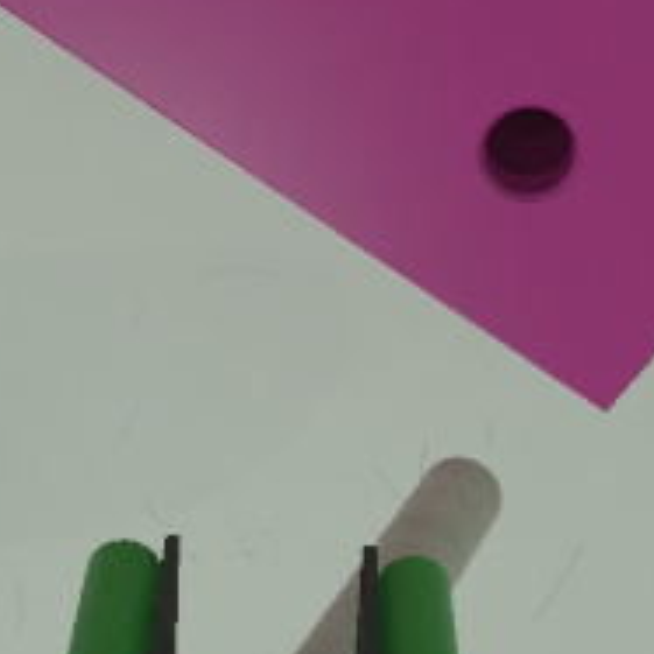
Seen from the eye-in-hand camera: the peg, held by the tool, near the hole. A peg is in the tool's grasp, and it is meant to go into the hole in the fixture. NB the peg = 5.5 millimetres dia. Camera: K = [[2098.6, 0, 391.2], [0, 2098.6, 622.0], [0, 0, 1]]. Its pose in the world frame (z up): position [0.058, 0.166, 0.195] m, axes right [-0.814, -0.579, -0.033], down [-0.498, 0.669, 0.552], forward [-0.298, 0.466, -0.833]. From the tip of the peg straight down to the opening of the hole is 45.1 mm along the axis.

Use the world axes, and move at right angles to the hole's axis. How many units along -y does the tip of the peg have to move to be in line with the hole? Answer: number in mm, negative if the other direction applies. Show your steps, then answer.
Move right ≈ 5.5 mm, along [-0.79, -0.62, 0.00]
Move to the far side ≈ -5.8 mm, along [-0.62, 0.79, 0.00]
y: 5.5 × -0.62 + -5.8 × 0.79 = -8.0 mm
So: 8.0

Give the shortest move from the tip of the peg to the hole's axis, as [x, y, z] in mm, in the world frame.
[-0.8, -7.9, 0.0]

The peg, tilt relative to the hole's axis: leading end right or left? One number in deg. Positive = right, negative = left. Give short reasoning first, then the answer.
Leading end at [460, 496]
10 mm back along its center line: [423, 553]
If it were straight, that would be at [460, 579]
The difference has a component of 36.1 px left
At about 16.47 px/mm, that's 36.1 / 16.47 = 2.2 mm
Its rear end leans asin(2.2 / 10) = 13° that way, so its leading end points right
So: 13

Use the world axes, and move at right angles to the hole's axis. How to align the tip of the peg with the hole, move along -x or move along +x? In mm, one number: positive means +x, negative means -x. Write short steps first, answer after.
Move right ≈ 5.5 mm, along [-0.79, -0.62, 0.00]
Move to the far side ≈ -5.8 mm, along [-0.62, 0.79, 0.00]
x: 5.5 × -0.79 + -5.8 × -0.62 = -0.7 mm
So: -0.7

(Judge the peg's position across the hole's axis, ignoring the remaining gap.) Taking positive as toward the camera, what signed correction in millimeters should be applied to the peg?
+5.8 mm

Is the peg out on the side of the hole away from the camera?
Yes

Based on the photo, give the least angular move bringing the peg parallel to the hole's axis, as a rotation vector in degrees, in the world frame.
[0, -16, 0]

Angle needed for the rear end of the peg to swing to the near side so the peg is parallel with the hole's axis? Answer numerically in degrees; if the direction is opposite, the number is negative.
-10

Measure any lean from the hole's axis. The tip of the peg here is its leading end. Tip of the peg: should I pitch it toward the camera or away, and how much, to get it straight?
Toward, 10°

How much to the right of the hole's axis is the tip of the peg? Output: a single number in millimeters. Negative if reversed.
-5.5

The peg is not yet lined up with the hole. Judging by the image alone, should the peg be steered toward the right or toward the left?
Toward the right

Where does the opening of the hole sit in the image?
[529, 153]

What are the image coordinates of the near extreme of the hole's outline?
[528, 109]

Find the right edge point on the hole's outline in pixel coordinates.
[575, 152]

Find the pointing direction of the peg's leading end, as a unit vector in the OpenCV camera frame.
[0.26, -0.40, 0.88]

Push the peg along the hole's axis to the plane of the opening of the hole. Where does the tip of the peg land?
[463, 222]

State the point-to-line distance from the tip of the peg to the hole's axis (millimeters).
8.0
